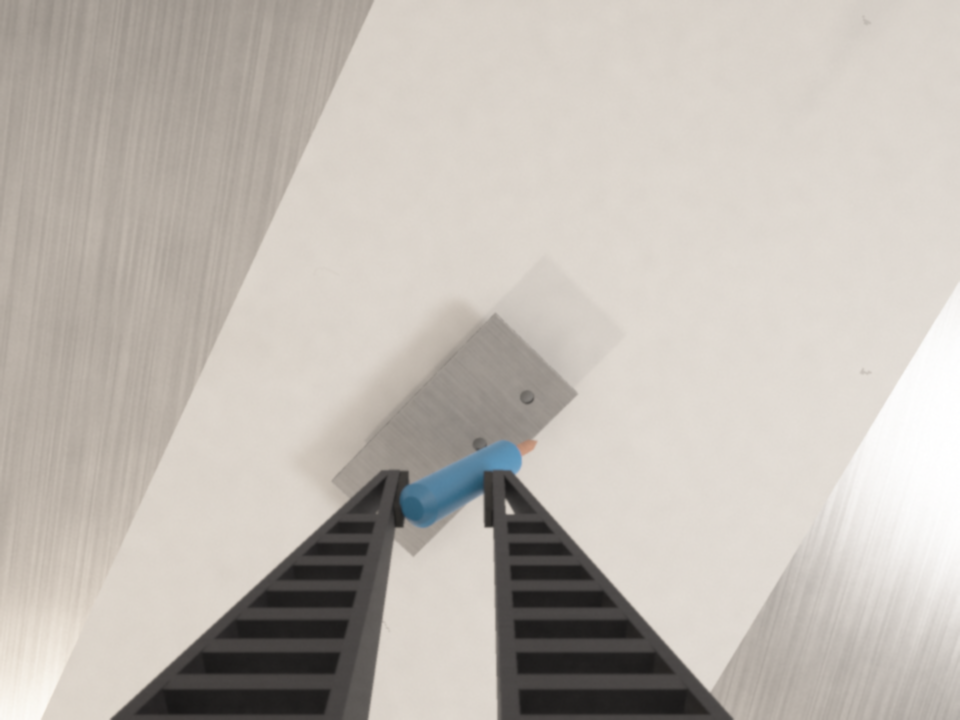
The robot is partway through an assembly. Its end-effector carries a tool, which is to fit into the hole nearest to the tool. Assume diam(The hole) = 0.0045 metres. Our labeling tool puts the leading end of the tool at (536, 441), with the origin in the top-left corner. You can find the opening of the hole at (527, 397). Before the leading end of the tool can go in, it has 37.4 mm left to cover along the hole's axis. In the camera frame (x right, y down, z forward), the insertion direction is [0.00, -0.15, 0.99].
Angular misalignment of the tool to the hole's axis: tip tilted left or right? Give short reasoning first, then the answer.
Tip at (536, 441)
50 mm back along its center line: (431, 498)
If it were straight, that would be at (556, 507)
The difference has a component of 124.5 px left
At about 5.09 px/mm, that's 124.5 / 5.09 = 24.5 mm
Its rear end leans asin(24.5 / 50) = 29° that way, so its tip points right
Final answer: right
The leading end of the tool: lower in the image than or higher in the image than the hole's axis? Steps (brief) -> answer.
Tip at (536, 441), hole at (527, 397)
Gap along the axis ≈ 37.4 mm
Pushed straight in, it lands at (527, 410)
Its miss has a component of 13.0 px down in the image
Scale that way ≈ 3.17 px/mm
Offset = 13.0 / 3.17 = 4.1 mm
Final answer: lower
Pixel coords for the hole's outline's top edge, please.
(527, 390)
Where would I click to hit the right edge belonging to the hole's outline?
(534, 397)
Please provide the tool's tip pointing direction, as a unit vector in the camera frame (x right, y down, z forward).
[0.49, -0.14, 0.86]
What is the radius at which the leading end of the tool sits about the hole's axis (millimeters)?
4.1 mm
